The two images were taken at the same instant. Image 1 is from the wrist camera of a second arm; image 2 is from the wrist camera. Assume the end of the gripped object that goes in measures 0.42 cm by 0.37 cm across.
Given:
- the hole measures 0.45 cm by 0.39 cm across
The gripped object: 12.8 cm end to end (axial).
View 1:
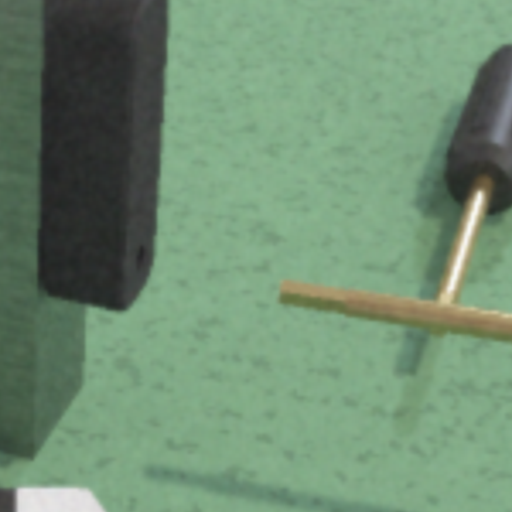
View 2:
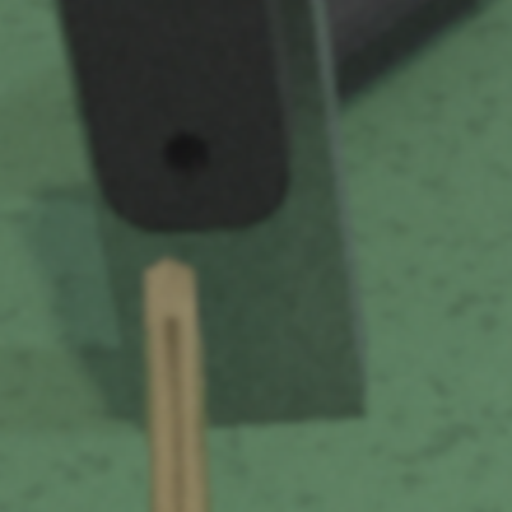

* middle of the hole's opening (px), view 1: [140, 258]
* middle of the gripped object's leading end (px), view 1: [280, 291]
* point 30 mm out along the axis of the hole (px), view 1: [331, 300]
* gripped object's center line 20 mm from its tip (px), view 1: [415, 313]
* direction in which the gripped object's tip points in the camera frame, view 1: [-0.97, -0.14, 0.21]
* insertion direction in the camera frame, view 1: [-0.94, -0.18, 0.30]
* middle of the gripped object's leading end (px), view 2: [170, 281]
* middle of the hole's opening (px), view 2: [186, 155]
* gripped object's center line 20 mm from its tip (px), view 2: [176, 406]
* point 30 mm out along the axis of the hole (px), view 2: [158, 322]
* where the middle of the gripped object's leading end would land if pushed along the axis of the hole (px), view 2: [190, 161]
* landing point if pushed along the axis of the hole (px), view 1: [140, 261]
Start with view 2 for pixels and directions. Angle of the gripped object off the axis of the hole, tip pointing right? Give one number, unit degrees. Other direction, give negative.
-5
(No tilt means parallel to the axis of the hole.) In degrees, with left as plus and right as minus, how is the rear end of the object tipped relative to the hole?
-5°
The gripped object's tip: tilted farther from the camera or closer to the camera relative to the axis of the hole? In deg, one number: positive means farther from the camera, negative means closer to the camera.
+2
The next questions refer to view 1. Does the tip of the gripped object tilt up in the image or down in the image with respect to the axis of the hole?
down
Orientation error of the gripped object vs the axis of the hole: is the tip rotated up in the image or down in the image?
down
